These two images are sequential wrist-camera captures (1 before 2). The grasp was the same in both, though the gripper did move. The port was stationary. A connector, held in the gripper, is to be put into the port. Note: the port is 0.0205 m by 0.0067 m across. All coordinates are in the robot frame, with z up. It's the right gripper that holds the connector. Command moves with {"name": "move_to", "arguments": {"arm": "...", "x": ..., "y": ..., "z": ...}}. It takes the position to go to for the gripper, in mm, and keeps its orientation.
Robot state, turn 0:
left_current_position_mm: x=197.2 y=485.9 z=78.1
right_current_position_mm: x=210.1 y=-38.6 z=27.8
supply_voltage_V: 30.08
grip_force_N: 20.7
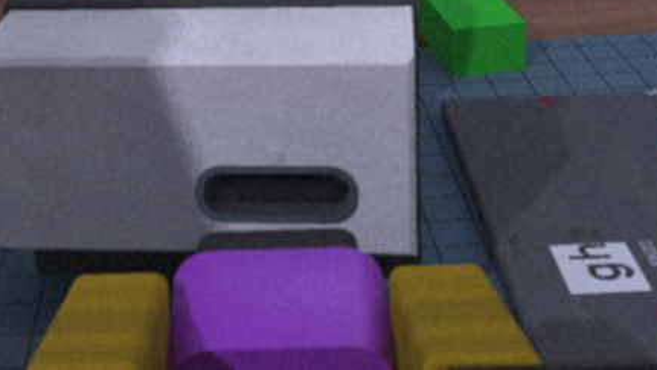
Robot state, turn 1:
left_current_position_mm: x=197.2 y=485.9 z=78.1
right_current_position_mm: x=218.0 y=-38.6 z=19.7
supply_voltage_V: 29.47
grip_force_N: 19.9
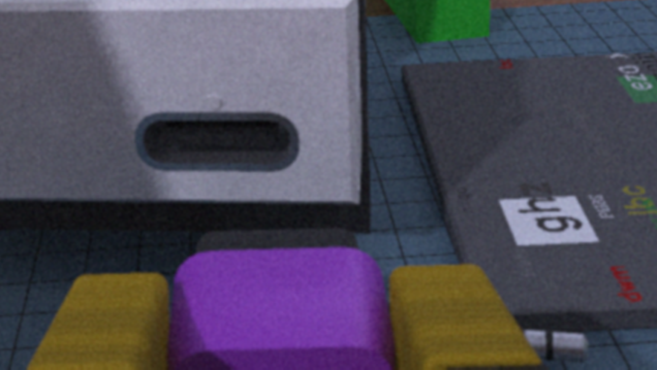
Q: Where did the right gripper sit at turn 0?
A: x=210.1 y=-38.6 z=27.8
